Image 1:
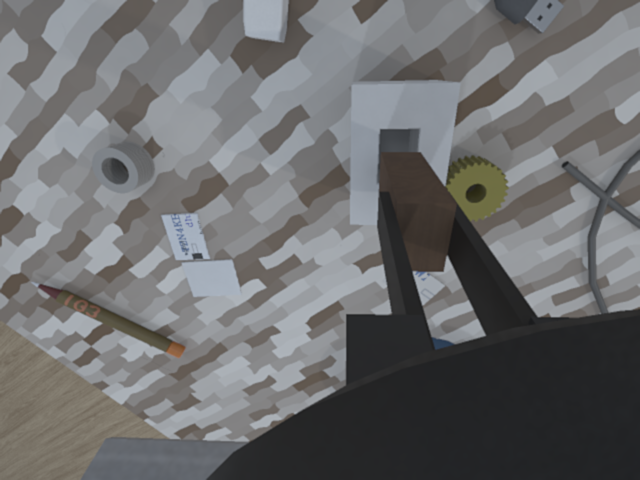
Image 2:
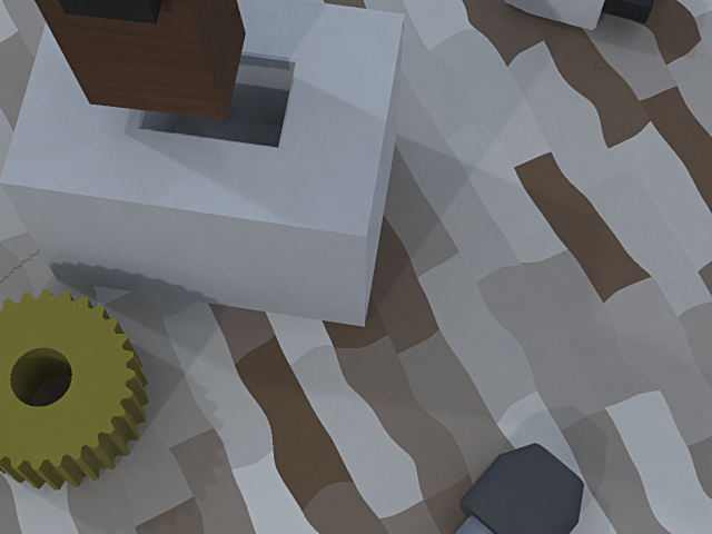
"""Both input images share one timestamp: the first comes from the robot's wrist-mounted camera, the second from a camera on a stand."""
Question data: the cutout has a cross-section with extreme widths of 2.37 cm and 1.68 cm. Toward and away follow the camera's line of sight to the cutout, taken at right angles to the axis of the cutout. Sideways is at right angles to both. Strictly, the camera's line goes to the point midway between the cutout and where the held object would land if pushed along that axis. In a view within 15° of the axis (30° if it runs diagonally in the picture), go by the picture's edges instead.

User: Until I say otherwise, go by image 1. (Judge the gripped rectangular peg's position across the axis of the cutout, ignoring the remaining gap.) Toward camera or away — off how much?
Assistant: 7.1 mm away from the camera.
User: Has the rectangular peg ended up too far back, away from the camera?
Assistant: Yes
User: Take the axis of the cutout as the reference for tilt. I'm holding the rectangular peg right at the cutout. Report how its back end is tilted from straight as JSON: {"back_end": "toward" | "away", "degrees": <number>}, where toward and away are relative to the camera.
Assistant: {"back_end": "away", "degrees": 4}
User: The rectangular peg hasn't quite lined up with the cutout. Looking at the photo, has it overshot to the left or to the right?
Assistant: It has overshot to the left.
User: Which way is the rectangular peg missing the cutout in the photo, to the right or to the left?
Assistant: It's missing it to the left.
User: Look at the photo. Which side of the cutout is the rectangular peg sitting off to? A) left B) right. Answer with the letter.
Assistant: A
